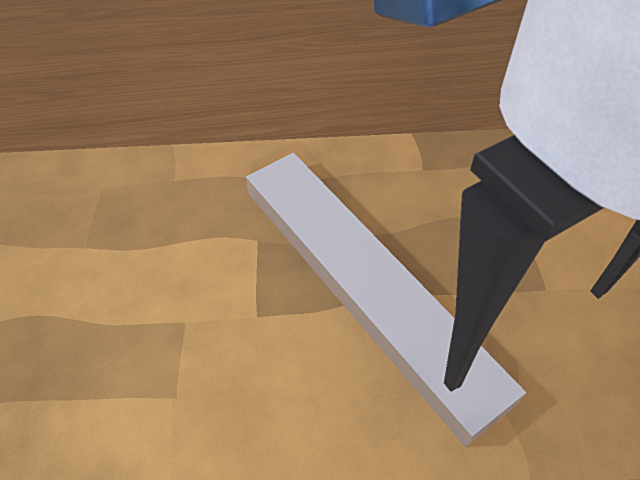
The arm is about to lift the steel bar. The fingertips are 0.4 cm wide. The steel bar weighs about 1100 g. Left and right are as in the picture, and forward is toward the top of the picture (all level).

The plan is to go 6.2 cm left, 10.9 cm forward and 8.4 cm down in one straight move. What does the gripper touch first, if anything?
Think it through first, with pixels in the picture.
Path of the gripper's tip: (528, 336) to (350, 240)
Height above the table: 10.2 cm to 1.8 cm
Nothing is in the way.
Answer: Nothing
